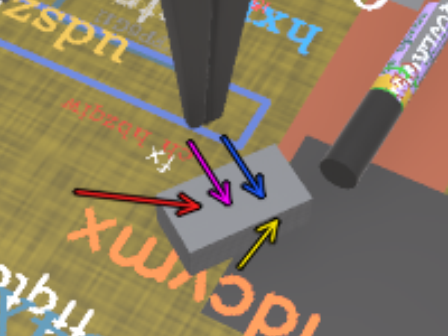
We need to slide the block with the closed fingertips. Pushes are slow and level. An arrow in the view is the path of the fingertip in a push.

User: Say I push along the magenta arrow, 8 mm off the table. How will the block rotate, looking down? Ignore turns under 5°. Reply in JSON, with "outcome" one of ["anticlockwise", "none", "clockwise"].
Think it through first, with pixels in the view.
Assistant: The push goes from (190, 142) to (228, 202).
In the view, it goes mostly down.
The center of mass is at (233, 209).
The push's line passes through the center of mass.
Pushing down, through the center of mass, slides it with almost no turn.
Answer: {"outcome": "none"}
